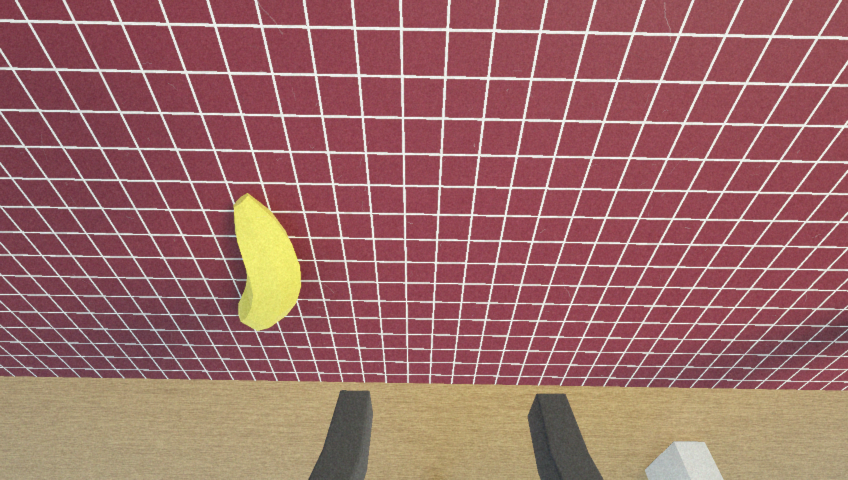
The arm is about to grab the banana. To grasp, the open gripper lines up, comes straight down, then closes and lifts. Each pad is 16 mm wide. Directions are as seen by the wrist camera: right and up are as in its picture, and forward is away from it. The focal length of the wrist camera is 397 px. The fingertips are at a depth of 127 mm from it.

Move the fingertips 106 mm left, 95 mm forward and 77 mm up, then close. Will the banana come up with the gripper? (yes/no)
no

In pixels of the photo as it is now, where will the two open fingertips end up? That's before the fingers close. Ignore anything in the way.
(205, 195) and (296, 196)

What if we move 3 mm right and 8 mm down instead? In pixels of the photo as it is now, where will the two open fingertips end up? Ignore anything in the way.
(381, 428) and (541, 430)

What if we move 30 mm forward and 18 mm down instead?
(381, 418) and (510, 420)
